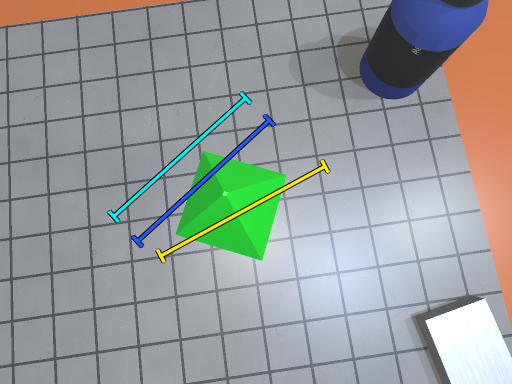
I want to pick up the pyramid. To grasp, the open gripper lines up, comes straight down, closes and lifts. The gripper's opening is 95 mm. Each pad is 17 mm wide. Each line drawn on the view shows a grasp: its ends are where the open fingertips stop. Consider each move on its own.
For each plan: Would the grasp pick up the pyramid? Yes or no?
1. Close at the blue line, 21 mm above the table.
No
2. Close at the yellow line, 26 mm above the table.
No
